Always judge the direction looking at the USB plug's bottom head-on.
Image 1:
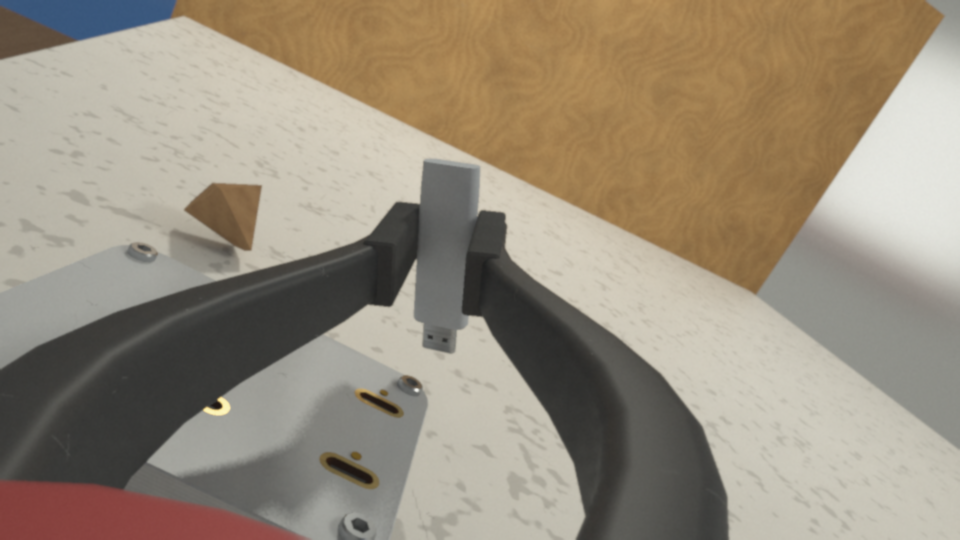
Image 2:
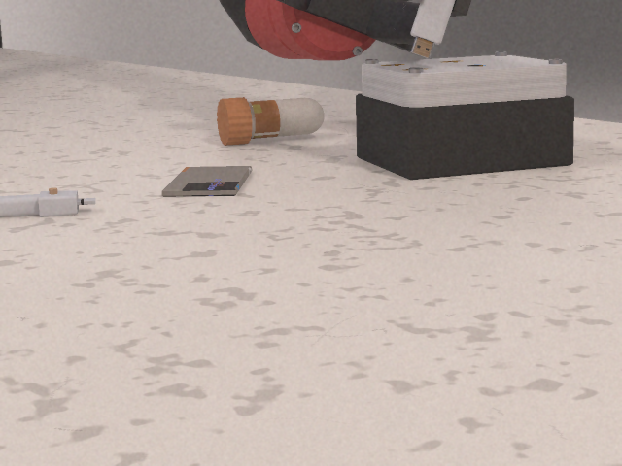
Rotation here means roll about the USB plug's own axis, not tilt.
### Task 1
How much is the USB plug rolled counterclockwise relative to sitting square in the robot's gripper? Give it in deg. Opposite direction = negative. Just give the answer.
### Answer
13
